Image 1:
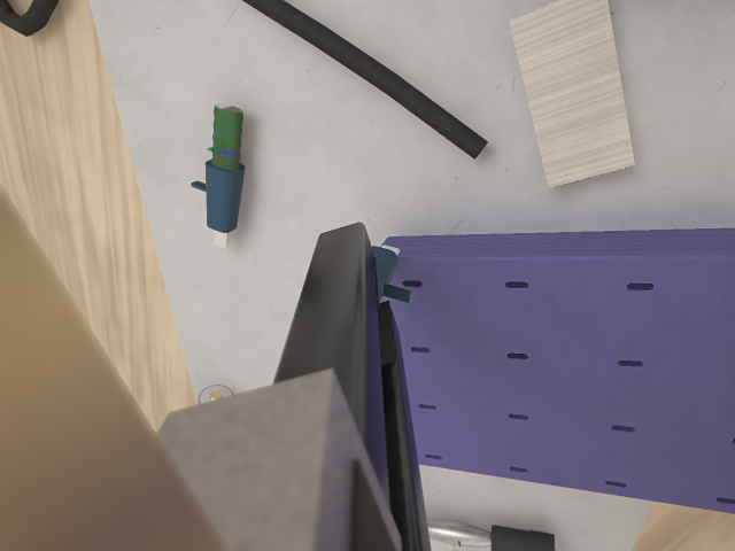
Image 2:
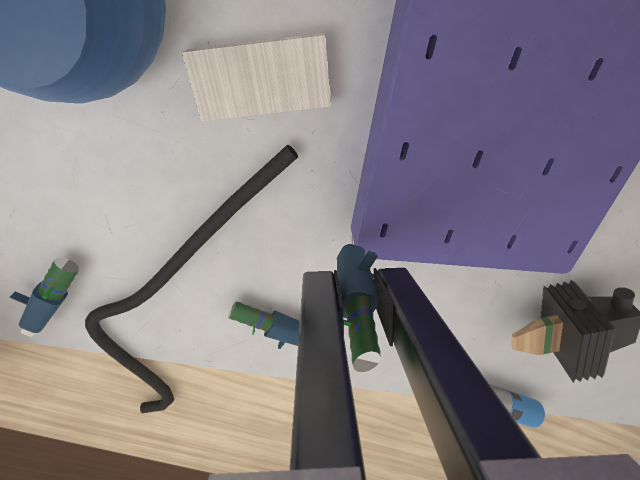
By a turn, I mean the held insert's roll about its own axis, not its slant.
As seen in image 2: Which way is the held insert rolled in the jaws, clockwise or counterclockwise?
clockwise
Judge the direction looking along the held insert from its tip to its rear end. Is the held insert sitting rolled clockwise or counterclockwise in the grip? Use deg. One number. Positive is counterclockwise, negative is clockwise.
24
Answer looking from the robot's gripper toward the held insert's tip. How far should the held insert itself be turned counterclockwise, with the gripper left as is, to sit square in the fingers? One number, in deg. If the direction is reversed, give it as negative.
24
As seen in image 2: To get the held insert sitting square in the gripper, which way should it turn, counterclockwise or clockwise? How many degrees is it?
counterclockwise, 24°
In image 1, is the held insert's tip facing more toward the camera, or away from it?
away
